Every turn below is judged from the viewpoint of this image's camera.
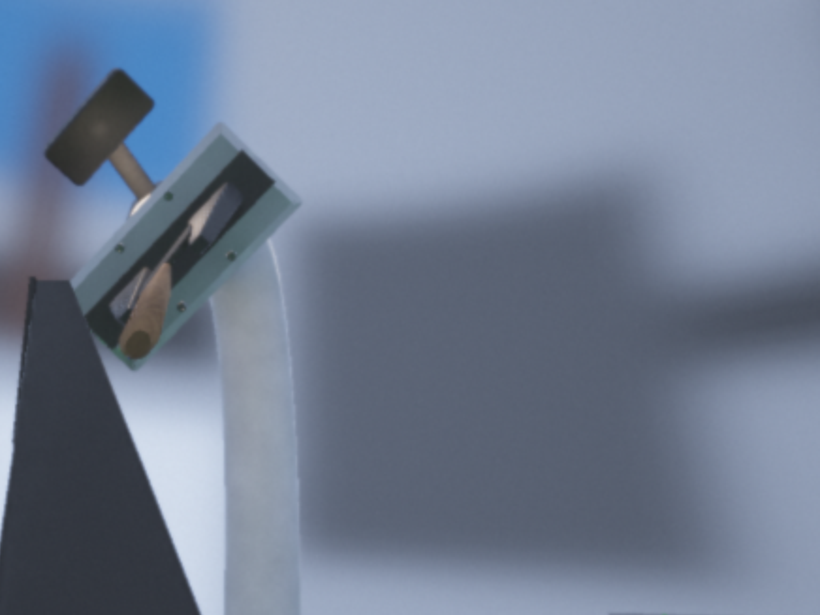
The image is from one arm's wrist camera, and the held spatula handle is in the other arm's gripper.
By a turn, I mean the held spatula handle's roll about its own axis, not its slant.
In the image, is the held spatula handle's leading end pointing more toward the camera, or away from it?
toward
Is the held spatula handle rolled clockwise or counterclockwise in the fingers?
counterclockwise
